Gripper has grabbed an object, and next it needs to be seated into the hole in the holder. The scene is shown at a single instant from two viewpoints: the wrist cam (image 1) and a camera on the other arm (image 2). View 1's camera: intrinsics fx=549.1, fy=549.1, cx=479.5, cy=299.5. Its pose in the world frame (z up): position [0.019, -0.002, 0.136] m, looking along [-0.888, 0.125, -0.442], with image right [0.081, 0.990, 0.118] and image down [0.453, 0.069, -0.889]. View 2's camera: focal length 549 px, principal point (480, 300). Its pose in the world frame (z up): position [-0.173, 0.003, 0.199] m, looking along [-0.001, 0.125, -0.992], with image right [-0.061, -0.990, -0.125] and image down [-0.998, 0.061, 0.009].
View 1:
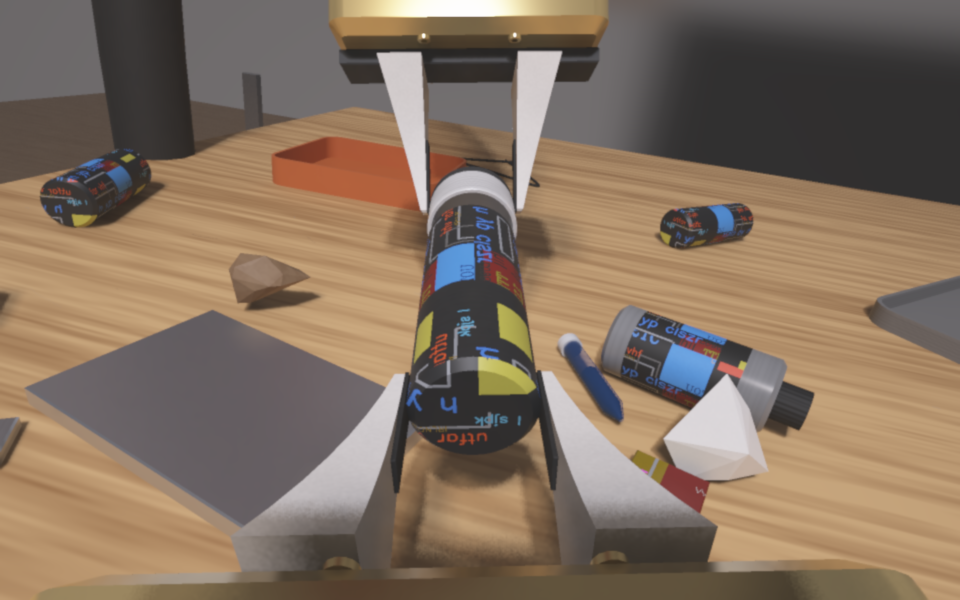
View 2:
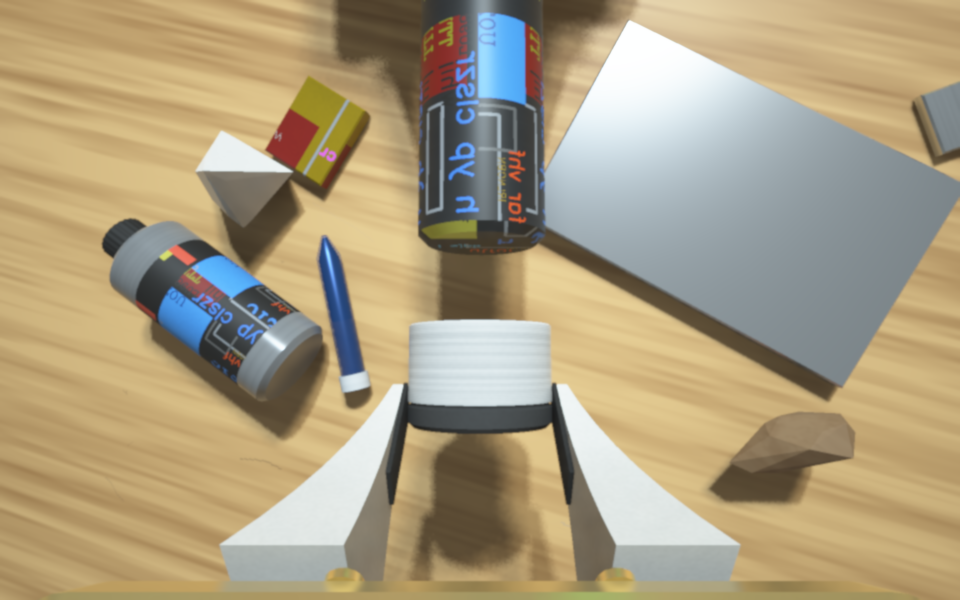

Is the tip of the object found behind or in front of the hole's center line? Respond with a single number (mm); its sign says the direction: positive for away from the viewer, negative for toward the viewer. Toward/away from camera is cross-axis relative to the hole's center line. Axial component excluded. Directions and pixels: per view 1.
-5
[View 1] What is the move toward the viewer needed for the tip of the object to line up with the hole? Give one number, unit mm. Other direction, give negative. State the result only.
-5
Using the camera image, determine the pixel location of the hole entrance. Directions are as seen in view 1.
(472, 231)
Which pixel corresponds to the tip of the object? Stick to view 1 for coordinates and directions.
(471, 242)
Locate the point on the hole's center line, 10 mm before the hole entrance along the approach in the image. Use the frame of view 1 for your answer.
(472, 243)
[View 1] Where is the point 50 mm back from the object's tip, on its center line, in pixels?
(472, 328)
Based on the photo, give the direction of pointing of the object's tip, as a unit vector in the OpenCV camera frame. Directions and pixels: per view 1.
[-0.02, -0.55, 0.83]
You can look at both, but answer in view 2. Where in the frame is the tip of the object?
(481, 244)
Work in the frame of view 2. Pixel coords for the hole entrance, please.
(480, 325)
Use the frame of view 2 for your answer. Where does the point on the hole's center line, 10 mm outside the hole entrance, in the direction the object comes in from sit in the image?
(480, 284)
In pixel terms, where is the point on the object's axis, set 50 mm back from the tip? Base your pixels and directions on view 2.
(481, 47)
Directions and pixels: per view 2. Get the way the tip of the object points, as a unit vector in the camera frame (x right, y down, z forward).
[0.00, 0.99, -0.11]
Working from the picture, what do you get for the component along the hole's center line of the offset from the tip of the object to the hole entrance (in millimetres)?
19 mm
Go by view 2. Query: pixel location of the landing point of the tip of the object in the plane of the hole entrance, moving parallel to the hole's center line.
(481, 323)
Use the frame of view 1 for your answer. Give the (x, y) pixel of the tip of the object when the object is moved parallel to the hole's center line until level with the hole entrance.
(471, 219)
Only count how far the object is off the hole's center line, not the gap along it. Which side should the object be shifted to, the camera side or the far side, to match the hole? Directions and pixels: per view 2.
The far side, 5 mm.
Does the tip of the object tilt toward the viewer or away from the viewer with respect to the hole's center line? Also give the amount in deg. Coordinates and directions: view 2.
0.0°
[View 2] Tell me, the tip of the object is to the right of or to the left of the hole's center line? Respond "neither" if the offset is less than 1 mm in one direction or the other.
neither
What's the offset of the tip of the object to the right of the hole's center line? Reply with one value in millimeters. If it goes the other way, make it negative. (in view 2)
0
